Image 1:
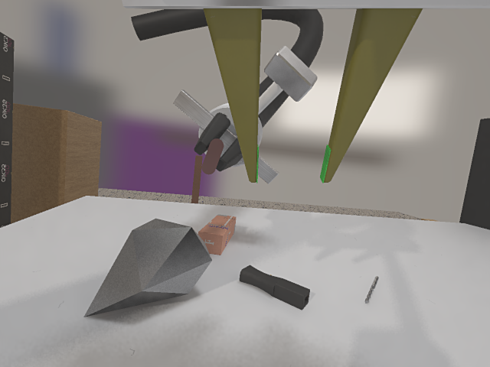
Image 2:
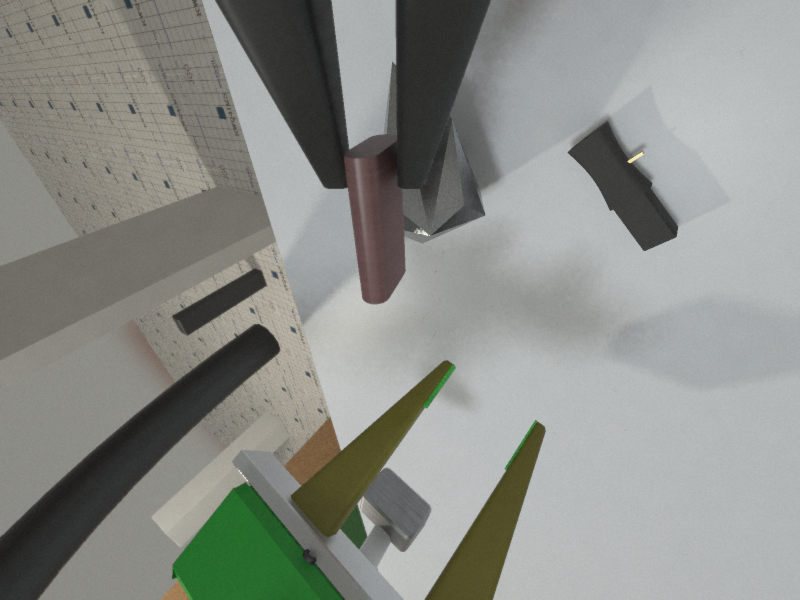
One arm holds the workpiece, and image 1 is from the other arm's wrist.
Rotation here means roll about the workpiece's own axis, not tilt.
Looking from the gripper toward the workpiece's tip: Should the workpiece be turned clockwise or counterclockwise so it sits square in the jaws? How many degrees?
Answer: Counterclockwise, 19°
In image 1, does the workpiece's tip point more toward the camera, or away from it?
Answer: Toward
